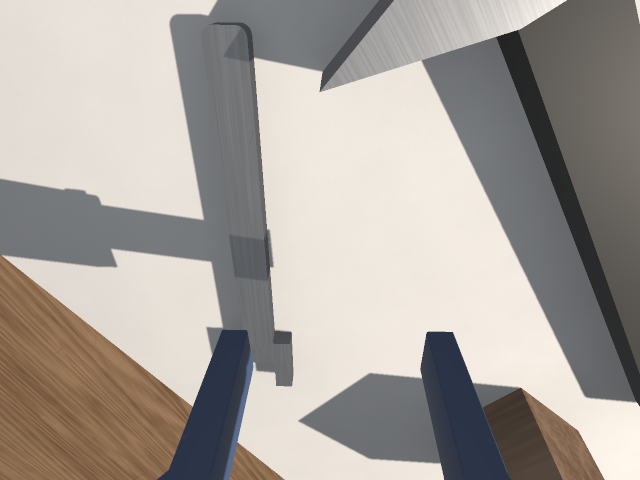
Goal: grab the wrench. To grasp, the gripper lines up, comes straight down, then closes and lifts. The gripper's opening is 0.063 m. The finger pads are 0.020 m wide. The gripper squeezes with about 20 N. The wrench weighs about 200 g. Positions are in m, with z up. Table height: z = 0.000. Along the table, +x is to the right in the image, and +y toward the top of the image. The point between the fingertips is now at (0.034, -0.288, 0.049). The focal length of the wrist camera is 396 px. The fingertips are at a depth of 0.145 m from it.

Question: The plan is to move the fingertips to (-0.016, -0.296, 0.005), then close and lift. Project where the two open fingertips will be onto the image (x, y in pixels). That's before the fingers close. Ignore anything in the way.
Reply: (162, 287) and (294, 287)

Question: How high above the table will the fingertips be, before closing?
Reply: 0.005 m

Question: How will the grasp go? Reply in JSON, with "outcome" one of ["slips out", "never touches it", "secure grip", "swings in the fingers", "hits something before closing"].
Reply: {"outcome": "secure grip"}

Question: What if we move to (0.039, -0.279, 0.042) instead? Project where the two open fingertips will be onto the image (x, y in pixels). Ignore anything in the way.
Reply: (263, 320) and (435, 321)

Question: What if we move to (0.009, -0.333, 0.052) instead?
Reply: (201, 427) and (349, 430)

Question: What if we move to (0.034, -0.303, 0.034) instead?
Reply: (260, 348) and (411, 349)

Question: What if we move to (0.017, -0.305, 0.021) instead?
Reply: (226, 328) and (366, 329)
